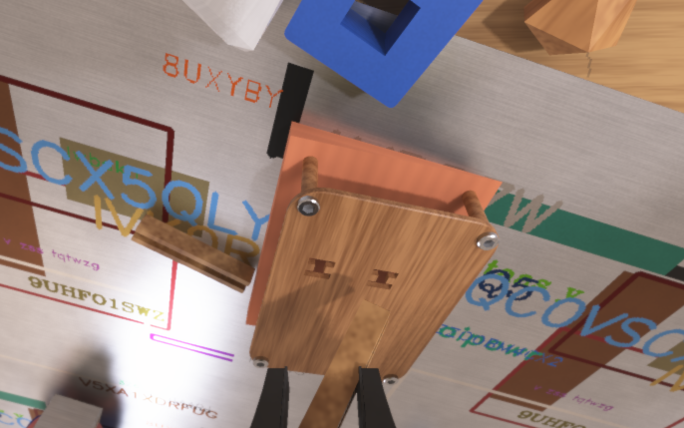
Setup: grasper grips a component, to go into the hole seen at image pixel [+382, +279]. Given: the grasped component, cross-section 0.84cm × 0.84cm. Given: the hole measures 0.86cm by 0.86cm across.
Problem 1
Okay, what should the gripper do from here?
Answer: Swing the component's back end 30 degrees right and 11 degrees closer to the camera, pivoting on its tip. Turn it 14 degrees clockwise, as seen from its back end. Shift the component 3 mm right and 7 mm farther from the camera. Then push it straight in.

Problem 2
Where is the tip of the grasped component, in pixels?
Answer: [376, 310]

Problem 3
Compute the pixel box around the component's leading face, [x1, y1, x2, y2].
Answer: [363, 298, 390, 321]

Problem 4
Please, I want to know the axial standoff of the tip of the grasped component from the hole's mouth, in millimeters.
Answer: 17

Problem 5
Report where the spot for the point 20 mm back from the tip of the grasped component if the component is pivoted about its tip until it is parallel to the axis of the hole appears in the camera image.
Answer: [383, 375]

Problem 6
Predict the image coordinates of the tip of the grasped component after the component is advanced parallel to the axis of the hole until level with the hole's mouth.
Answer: [371, 266]
